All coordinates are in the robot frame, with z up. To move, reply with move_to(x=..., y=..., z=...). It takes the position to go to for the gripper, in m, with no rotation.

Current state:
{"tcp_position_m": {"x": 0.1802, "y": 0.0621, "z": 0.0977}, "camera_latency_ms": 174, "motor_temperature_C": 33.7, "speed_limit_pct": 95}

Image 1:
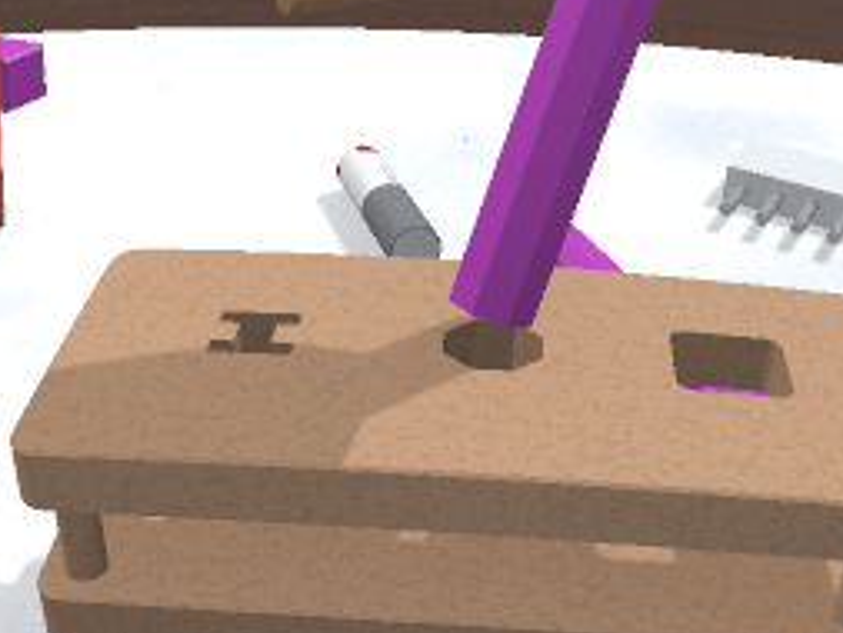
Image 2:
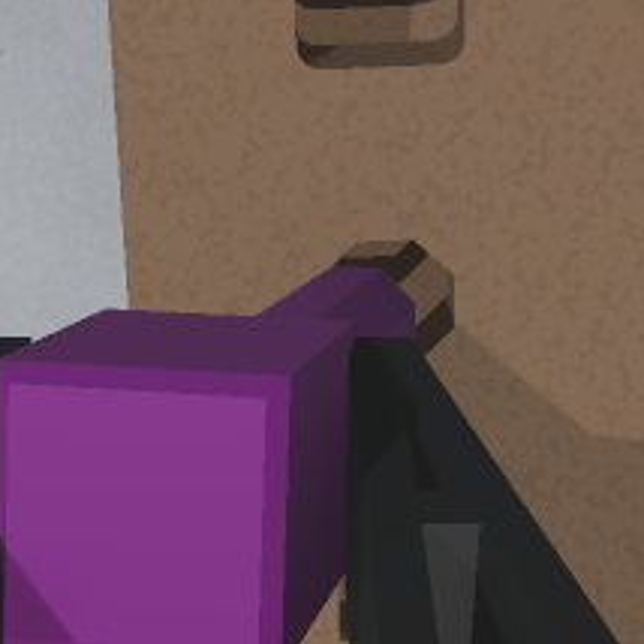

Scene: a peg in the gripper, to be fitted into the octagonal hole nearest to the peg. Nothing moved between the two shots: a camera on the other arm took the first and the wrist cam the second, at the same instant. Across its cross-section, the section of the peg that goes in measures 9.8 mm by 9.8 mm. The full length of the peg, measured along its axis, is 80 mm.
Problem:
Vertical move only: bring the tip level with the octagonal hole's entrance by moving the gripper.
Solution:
move_to(x=0.1802, y=0.0621, z=0.0945)
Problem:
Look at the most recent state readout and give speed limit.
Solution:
95%
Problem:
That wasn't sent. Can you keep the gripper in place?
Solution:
move_to(x=0.1802, y=0.0621, z=0.0977)
